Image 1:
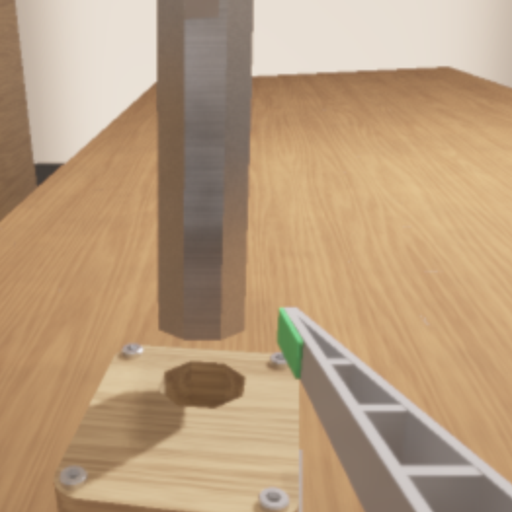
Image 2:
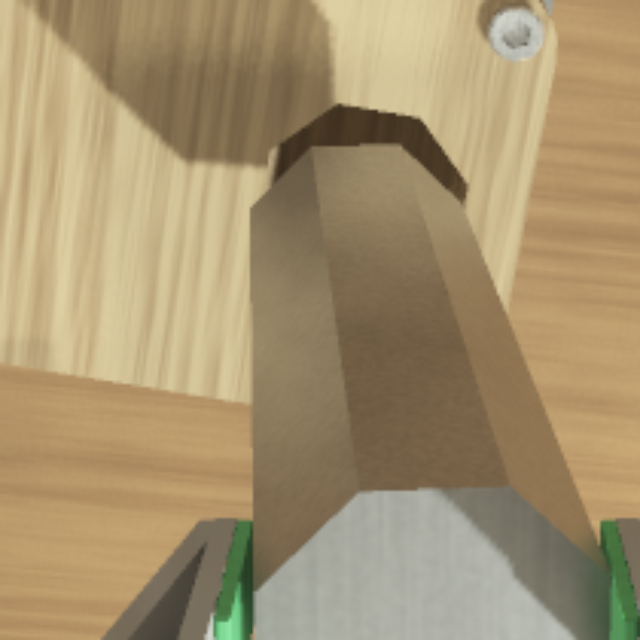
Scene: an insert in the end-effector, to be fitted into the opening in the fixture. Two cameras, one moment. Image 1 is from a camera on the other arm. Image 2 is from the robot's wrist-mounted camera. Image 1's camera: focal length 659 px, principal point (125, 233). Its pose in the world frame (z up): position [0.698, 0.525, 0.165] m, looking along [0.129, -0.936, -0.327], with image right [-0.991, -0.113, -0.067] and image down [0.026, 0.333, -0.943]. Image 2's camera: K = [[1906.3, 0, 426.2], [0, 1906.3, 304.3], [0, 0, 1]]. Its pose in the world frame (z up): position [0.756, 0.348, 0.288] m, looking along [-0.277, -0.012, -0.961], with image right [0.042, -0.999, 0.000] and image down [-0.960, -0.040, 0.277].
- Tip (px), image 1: (200, 323)
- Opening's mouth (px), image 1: (202, 383)
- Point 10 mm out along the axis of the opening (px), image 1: (201, 353)
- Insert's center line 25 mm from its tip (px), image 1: (201, 239)
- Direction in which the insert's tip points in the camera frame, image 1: [0.02, 0.97, 0.24]
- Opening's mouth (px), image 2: (362, 208)
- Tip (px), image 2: (356, 248)
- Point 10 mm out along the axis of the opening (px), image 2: (359, 227)
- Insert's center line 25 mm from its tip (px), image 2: (370, 319)
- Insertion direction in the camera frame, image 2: [0.00, -0.28, 0.96]
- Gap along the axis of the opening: 19.8 mm
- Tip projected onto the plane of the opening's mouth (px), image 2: (362, 208)
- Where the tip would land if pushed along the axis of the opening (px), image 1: (202, 383)
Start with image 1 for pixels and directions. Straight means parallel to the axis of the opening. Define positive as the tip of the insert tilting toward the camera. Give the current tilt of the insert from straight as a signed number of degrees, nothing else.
5
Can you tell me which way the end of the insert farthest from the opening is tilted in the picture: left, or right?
Right
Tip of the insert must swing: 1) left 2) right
2
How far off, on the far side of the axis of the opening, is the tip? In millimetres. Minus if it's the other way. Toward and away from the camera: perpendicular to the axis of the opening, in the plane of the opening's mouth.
0.0
